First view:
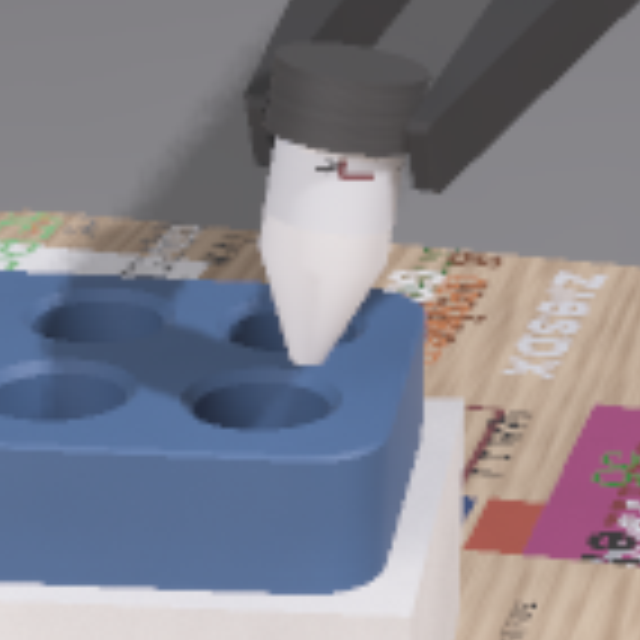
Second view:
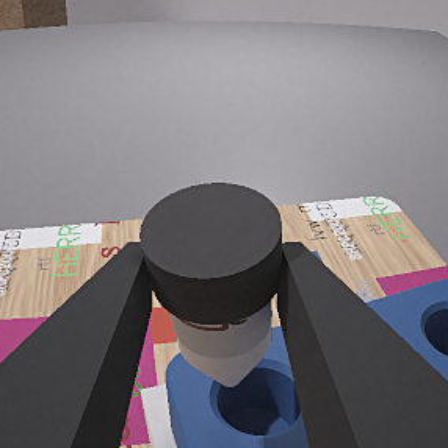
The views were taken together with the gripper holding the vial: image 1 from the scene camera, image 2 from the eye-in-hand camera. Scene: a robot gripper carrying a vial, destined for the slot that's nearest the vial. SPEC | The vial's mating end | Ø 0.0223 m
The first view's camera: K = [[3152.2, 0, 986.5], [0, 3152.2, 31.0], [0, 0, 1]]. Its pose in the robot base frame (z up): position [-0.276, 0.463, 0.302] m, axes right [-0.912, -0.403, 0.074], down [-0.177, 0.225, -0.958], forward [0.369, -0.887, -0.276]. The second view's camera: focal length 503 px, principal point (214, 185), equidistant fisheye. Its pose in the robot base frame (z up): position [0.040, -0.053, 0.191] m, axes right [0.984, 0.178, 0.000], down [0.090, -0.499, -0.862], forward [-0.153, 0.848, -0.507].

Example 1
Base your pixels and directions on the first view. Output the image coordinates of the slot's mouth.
(261, 398)
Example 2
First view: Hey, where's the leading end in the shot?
(306, 360)
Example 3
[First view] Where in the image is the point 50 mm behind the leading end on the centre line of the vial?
(349, 89)
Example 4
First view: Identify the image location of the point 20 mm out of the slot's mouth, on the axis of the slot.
(263, 293)
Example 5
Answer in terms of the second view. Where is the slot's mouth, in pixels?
(260, 395)
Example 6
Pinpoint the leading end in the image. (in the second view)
(230, 378)
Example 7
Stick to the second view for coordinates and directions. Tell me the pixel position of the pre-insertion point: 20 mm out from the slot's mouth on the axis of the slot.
(265, 350)
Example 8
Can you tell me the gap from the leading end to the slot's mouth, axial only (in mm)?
9 mm
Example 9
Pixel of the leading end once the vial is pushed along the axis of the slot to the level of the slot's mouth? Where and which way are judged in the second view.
(229, 396)
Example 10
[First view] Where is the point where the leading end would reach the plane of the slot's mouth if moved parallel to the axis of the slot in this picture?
(305, 405)
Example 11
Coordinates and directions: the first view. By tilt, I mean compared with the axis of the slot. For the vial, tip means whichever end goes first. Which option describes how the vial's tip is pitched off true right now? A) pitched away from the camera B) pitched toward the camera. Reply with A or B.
B
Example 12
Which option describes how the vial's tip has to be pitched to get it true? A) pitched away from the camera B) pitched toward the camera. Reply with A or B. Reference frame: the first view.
A
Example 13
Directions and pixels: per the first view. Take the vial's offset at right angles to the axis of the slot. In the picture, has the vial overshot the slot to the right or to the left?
It has overshot to the right.
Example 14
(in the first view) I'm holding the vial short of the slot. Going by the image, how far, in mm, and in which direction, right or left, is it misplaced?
8 mm, right
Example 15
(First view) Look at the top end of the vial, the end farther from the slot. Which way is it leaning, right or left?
Right
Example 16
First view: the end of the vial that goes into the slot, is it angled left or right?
left
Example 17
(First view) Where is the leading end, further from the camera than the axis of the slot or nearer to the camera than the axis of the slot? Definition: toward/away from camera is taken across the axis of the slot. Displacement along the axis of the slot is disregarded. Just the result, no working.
Nearer
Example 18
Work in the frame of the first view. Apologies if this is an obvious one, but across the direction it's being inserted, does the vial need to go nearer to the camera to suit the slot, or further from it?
further
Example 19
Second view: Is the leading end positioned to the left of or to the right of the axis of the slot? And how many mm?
Left, 8 mm
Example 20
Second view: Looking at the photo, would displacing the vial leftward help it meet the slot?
No
